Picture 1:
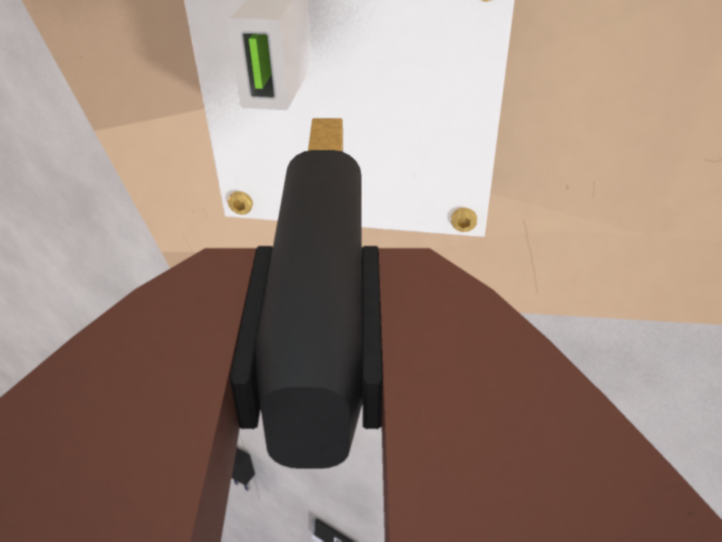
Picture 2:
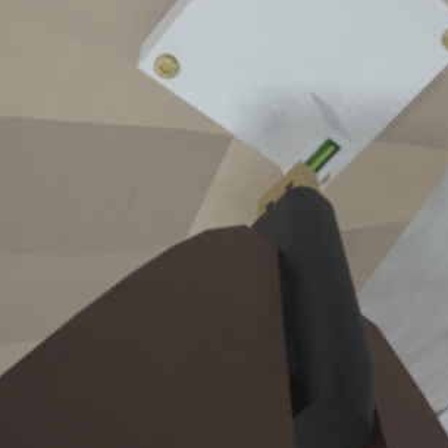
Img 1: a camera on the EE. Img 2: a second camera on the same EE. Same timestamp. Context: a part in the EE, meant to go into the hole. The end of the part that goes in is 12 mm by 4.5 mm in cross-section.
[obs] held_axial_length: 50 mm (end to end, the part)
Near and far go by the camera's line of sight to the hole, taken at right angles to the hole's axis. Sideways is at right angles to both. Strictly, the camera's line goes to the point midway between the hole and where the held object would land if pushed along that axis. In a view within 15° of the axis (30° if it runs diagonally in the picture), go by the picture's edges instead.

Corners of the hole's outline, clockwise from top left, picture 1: [242, 33], [267, 33], [274, 97], [251, 96]
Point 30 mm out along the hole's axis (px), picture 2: [354, 239]
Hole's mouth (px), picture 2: [318, 159]
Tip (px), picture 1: [328, 154]
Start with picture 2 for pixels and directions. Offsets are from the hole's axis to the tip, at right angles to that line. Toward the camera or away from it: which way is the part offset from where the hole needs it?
Toward
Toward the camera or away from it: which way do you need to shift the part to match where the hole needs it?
Away
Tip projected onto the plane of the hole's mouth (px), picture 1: [360, 75]
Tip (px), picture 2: [286, 187]
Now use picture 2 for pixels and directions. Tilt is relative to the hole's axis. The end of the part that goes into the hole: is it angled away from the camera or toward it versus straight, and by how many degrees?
Away from the camera, 8°
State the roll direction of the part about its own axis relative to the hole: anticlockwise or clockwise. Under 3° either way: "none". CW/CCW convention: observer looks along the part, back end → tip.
none
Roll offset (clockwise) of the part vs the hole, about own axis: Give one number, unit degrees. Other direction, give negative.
+1
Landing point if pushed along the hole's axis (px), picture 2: [264, 116]
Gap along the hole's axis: 29.4 mm
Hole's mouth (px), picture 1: [259, 66]
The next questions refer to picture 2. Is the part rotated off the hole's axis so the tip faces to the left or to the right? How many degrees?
Right, 5°
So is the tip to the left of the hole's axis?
Yes
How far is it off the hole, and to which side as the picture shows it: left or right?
8.6 mm to the left
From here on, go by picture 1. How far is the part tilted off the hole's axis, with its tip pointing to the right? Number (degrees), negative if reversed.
-8
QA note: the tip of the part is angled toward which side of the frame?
Left
